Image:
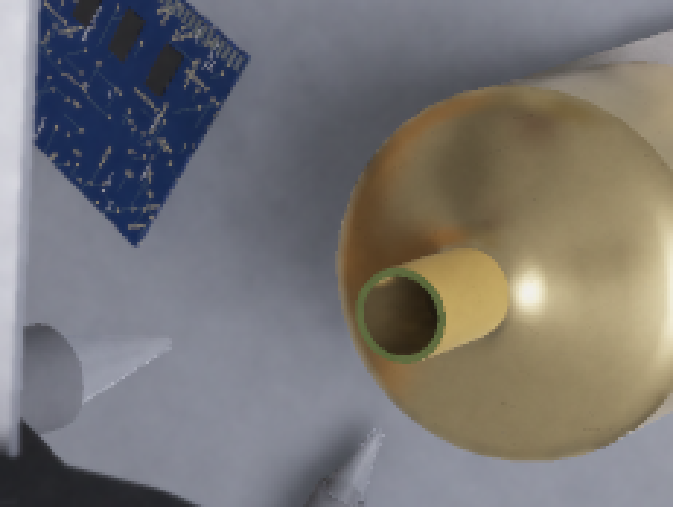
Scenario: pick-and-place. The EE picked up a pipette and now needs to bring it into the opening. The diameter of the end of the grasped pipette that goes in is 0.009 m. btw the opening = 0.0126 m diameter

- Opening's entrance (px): [400, 316]
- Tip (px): [165, 342]
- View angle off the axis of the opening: 33 degrees
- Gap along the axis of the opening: 72 mm
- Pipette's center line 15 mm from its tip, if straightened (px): [77, 370]

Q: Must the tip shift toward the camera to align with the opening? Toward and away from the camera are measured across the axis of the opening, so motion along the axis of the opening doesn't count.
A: No

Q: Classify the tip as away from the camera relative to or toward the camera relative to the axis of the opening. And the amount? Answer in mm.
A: 17 mm toward

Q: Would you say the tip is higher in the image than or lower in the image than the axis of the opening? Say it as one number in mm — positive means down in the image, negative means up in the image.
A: -7

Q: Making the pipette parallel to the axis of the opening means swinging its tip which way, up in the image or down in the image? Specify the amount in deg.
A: 1 degree up

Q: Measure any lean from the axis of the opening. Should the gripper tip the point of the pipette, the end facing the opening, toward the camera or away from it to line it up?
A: Away from it
